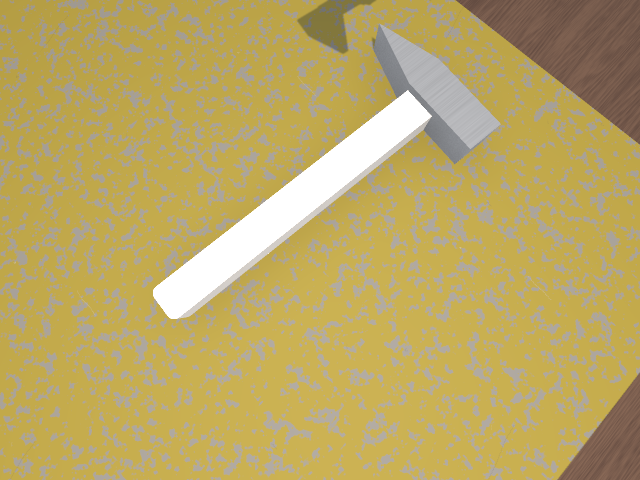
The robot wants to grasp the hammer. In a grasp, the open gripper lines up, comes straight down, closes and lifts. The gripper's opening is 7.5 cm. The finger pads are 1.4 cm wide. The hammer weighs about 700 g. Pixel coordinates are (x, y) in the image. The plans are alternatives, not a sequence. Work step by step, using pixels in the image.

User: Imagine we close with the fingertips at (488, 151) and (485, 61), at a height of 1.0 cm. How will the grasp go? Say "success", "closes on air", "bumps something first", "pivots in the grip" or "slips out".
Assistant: Way in: clear.
The fingers overlap it by 1.9 cm from their tips.
They meet a corner or a slope.
That's too steep for friction to hold.
Answer: slips out

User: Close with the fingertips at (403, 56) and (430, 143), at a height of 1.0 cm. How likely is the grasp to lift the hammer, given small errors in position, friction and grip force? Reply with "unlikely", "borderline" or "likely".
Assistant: Way in: a finger hits the hammer at (400, 36).
Answer: unlikely
